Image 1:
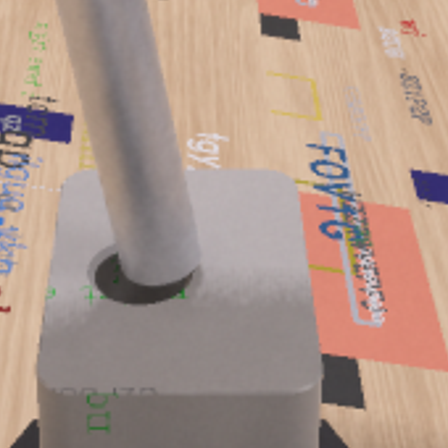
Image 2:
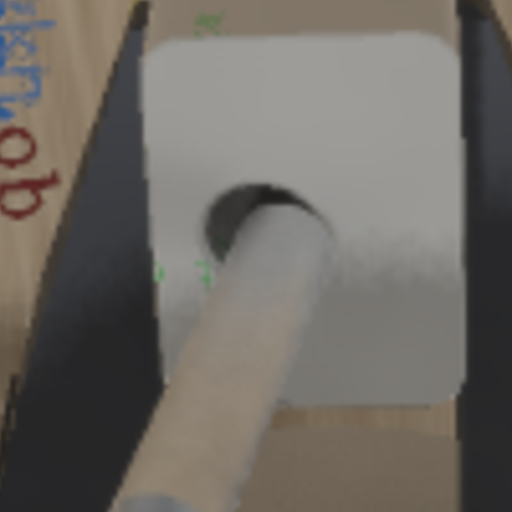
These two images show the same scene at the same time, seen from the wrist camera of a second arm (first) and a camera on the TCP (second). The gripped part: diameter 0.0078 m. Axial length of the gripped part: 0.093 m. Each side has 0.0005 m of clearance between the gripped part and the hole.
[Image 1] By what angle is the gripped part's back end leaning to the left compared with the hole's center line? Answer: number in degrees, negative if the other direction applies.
+10.5
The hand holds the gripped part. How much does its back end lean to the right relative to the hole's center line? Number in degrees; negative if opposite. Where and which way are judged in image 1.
-10.5
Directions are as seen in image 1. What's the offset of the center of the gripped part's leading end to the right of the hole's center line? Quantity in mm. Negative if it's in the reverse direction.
+2.2
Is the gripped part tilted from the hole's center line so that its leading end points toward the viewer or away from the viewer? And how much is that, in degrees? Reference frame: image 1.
0.6° toward
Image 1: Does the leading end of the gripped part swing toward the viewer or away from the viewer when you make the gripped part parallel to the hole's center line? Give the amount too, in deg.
0.6° away
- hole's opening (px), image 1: [140, 270]
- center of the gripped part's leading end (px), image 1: [163, 265]
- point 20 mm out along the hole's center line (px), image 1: [137, 90]
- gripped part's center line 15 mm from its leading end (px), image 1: [132, 134]
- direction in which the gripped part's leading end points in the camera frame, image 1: [0.18, 0.90, 0.40]
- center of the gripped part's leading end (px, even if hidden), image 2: [286, 241]
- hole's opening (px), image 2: [259, 235]
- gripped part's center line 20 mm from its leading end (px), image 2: [230, 374]
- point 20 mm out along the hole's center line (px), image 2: [250, 371]
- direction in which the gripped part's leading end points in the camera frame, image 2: [0.31, -0.41, 0.85]
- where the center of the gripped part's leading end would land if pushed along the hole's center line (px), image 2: [287, 237]
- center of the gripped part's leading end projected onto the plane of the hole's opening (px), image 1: [163, 271]
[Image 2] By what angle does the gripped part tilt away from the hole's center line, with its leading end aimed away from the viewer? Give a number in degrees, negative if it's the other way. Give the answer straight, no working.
-0.6
